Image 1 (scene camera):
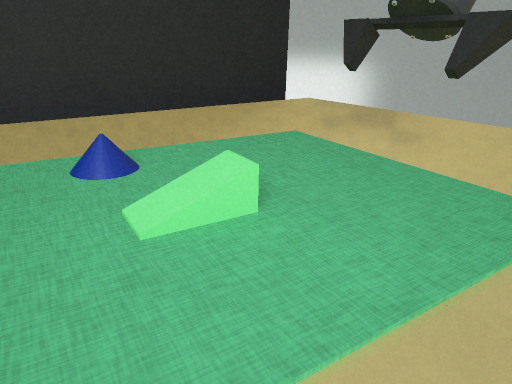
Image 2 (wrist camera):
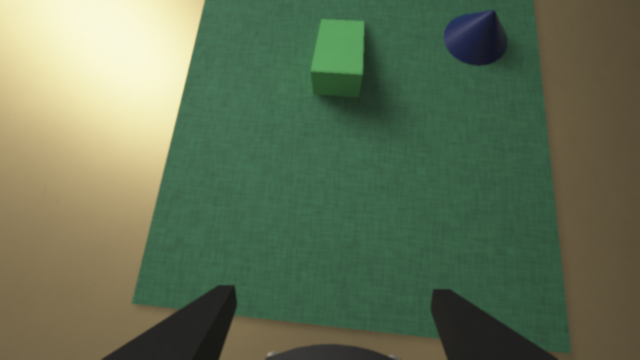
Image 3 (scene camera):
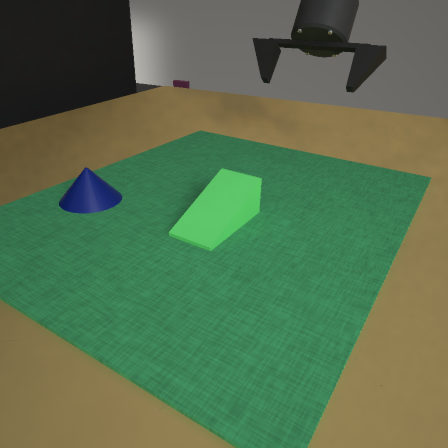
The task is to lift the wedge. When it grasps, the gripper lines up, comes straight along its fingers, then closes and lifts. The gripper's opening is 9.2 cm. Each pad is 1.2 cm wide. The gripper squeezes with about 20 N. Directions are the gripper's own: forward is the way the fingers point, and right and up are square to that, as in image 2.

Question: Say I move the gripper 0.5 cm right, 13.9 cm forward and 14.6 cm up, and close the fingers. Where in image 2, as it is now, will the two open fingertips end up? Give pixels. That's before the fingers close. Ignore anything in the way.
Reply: (278, 7) and (402, 4)

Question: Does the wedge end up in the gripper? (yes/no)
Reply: no

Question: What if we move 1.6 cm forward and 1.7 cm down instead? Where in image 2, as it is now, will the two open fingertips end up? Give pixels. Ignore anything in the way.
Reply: (248, 299) and (418, 303)

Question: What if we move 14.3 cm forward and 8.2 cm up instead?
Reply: (277, 94) and (388, 93)

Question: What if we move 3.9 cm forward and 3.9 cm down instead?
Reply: (260, 300) and (404, 303)

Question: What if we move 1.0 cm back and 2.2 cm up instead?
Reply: (223, 269) and (445, 272)
